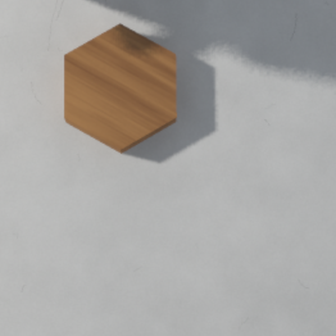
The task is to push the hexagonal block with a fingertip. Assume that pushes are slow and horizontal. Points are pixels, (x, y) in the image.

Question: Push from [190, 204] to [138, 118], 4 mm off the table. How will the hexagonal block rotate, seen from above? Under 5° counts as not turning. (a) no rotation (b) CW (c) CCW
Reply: a

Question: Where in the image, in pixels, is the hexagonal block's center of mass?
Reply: [120, 88]
